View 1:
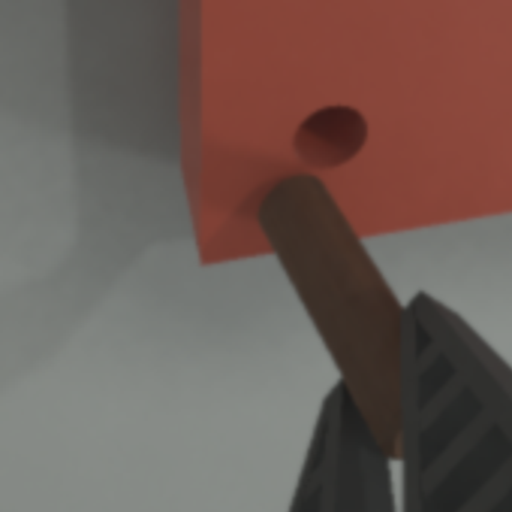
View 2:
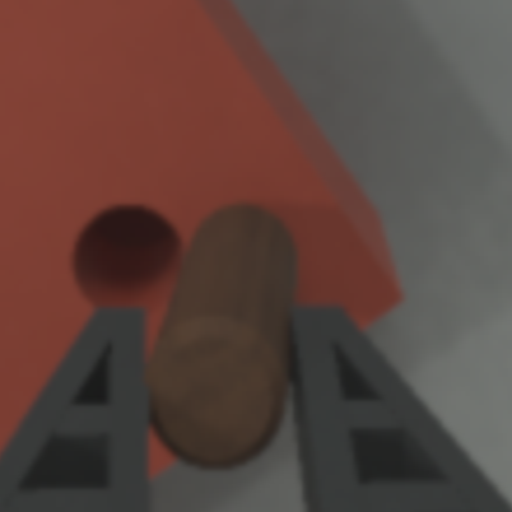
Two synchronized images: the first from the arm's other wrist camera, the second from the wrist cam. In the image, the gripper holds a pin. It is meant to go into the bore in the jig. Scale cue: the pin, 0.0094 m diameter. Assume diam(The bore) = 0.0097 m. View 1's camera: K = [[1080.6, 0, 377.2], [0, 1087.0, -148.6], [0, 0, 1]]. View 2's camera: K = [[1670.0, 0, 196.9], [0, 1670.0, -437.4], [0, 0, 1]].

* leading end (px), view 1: (289, 200)
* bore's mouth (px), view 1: (330, 137)
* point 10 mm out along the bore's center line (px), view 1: (352, 191)
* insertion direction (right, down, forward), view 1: [-0.29, -0.40, 0.87]
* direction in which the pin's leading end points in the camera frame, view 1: [-0.45, -0.40, 0.80]
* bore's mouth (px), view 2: (128, 261)
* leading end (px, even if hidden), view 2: (243, 258)
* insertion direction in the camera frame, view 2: [-0.01, 0.01, 1.00]
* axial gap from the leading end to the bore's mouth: 0.8 mm
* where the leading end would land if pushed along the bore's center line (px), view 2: (243, 254)
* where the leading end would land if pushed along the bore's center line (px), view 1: (288, 196)
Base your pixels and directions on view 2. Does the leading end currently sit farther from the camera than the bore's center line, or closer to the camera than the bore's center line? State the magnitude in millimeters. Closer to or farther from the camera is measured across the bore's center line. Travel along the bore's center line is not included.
closer, 0.5 mm
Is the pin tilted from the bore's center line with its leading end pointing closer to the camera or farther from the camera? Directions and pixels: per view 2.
farther
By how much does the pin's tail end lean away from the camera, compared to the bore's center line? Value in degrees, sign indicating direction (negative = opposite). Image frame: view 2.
-8.6
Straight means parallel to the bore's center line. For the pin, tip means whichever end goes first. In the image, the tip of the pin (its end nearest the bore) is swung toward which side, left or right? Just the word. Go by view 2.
right
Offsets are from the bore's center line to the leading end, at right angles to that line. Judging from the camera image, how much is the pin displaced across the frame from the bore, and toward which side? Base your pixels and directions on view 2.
9.7 mm toward the right
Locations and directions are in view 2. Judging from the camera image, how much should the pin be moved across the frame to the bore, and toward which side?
9.7 mm toward the left
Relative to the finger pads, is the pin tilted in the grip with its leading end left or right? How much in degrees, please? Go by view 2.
right, 7.4 deg
